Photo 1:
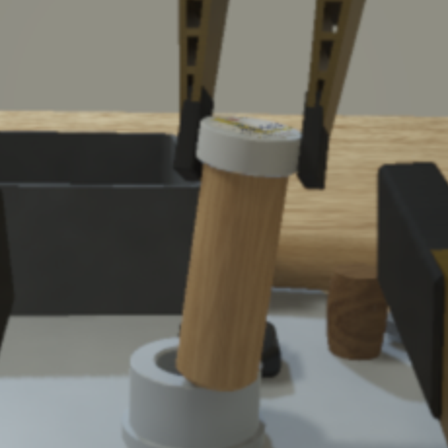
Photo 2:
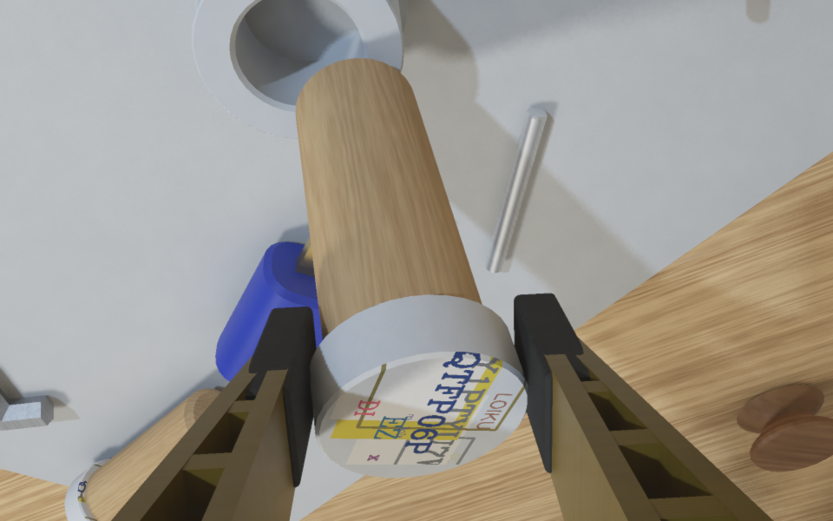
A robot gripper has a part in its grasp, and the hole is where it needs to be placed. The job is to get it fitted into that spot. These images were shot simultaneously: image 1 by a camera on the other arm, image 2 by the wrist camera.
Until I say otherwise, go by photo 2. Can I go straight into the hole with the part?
No. Tilt the part's rear end 6° to the left, pivoting on its tip. Move the part 10 mm to the left and 10 mm toward the viewer. Then slide it straight in.
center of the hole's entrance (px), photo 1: [196, 360]
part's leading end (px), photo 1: [215, 375]
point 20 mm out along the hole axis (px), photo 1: [198, 294]
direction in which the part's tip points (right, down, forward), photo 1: [-0.13, 0.97, 0.19]
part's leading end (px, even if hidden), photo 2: [355, 106]
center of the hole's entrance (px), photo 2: [299, 54]
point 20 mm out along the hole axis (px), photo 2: [296, 118]
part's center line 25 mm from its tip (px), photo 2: [373, 189]
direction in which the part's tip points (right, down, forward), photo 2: [-0.18, -0.70, 0.69]
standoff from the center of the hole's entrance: 1 mm
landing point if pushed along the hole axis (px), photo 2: [355, 103]
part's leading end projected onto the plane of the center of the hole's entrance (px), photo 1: [215, 379]
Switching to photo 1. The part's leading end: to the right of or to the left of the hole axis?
right
